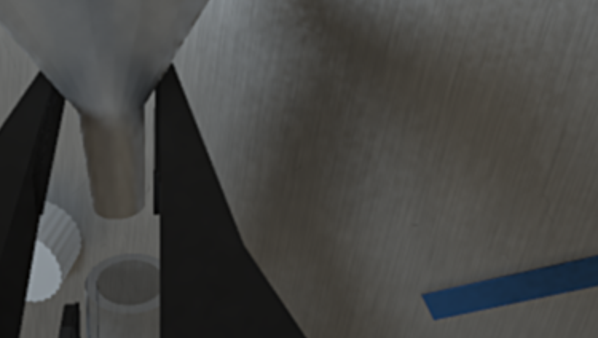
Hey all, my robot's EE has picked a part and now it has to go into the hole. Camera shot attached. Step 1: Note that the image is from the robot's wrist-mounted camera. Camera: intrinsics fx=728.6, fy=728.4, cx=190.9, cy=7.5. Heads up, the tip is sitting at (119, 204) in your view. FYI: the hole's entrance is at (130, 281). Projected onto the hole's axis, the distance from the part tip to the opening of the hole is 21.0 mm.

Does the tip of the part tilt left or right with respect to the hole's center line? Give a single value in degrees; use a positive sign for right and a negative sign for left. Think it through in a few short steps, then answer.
Tip at (119, 204)
30 mm back along its center line: (108, 77)
If it were straight, that would be at (118, 77)
The difference has a component of 9.2 px left
At about 4.91 px/mm, that's 9.2 / 4.91 = 1.9 mm
Its tail end leans asin(1.9 / 30) = 4° that way, so its tip points right
=> +4
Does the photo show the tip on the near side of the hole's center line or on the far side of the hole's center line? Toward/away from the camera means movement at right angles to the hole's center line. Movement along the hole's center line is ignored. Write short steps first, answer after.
Tip at (119, 204), hole at (130, 281)
Gap along the axis ≈ 21.0 mm
Pushed straight in, it lands at (120, 285)
Its miss has a component of 3.1 px to the near side
Scale that way ≈ 2.93 px/mm
Offset = 3.1 / 2.93 = 1.1 mm
=> near side
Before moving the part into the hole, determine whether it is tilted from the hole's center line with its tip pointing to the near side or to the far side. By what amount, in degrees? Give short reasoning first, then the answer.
Tip at (119, 204)
30 mm back along its center line: (108, 77)
If it were straight, that would be at (118, 77)
The difference has a component of 0.6 px to the far side
At about 1.94 px/mm, that's 0.6 / 1.94 = 0.3 mm
Its tail end leans asin(0.3 / 30) = 1° that way, so its tip points to the near side
=> 1° to the near side
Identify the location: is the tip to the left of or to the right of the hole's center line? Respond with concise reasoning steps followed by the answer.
Tip at (119, 204), hole at (130, 281)
Gap along the axis ≈ 21.0 mm
Pushed straight in, it lands at (120, 285)
Its miss has a component of 10.7 px left
Scale that way ≈ 4.43 px/mm
Offset = 10.7 / 4.43 = 2.4 mm
=> left
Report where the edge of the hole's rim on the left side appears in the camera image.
(96, 283)
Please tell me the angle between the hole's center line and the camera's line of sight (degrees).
52
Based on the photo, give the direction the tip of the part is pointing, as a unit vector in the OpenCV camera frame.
[0.04, 0.95, 0.30]
